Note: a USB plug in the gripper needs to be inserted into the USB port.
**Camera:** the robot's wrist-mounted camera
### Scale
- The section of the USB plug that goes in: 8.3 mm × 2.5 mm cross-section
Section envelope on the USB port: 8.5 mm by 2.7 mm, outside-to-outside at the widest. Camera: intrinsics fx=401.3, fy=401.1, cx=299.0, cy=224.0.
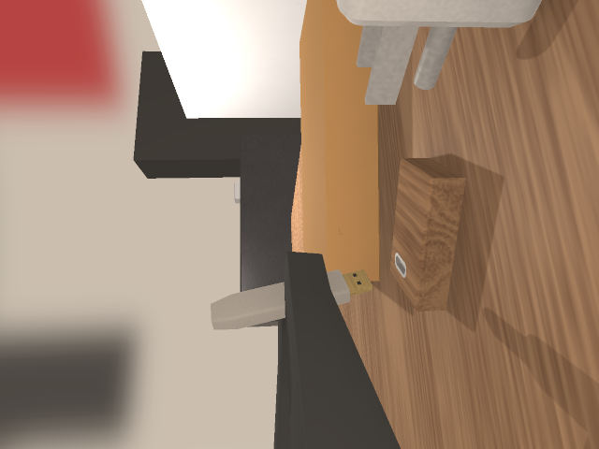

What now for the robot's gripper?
Swing the USB plug's back end 11° toward the top of the picture, pivoting on its leading end. Roll it 11° anticlockwise, as seen from its back end. Move the USB plug 3.9 mm toward the top of the picture and 1.7 mm toward the viewer. Then slide it straight in.
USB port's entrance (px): (400, 264)
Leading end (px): (368, 279)
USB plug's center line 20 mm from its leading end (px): (300, 295)
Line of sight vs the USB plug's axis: 76°
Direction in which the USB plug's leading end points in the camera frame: [0.97, -0.21, 0.12]
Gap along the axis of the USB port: 9.2 mm
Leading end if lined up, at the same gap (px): (368, 265)
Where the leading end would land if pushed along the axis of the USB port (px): (399, 278)
